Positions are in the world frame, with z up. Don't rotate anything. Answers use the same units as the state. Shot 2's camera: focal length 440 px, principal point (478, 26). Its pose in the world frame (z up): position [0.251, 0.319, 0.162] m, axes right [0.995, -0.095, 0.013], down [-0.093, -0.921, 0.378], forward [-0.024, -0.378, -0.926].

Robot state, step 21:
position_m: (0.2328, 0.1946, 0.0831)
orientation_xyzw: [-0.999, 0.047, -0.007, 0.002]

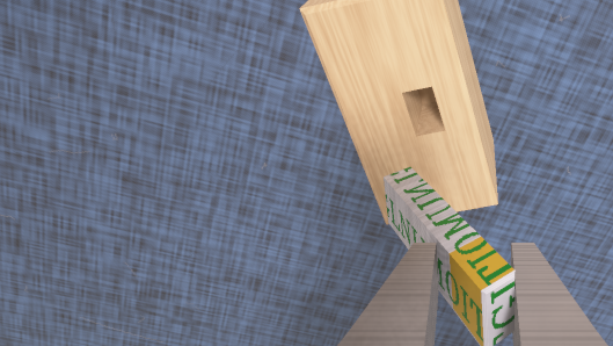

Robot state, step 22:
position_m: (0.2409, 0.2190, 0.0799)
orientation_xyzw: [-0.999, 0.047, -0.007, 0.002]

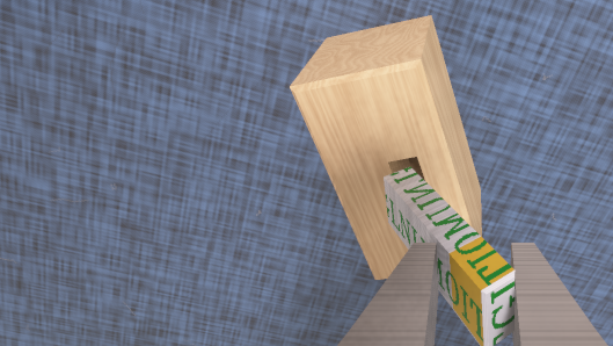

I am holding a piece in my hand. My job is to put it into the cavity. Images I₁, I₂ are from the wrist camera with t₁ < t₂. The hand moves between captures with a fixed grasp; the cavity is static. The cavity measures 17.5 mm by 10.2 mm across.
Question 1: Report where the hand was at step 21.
(0.2328, 0.1946, 0.0831)
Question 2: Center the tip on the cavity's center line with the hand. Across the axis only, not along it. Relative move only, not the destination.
(0.0019, -0.0031, 0.0000)
